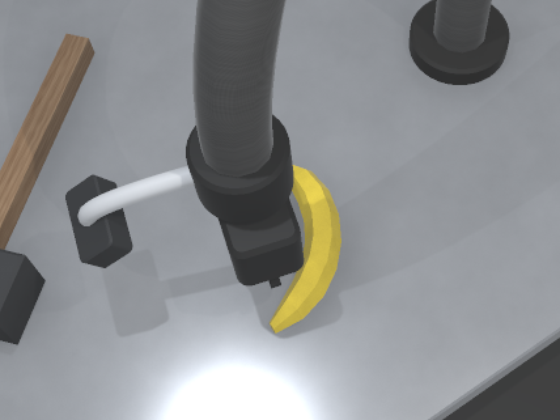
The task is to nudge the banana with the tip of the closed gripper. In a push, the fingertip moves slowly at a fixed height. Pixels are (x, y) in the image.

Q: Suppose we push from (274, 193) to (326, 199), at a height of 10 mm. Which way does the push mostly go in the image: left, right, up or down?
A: right

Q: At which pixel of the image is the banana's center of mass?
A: (312, 241)

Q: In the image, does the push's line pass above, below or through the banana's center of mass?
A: Above it

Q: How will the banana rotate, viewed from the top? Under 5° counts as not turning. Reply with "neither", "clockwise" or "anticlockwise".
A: clockwise
